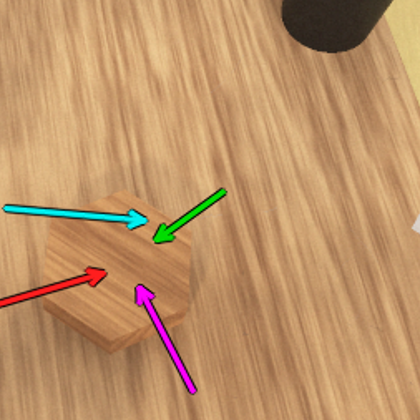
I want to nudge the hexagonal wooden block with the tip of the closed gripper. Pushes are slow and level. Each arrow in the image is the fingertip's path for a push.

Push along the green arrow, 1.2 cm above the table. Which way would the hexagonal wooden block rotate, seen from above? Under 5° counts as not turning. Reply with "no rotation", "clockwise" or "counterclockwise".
no rotation
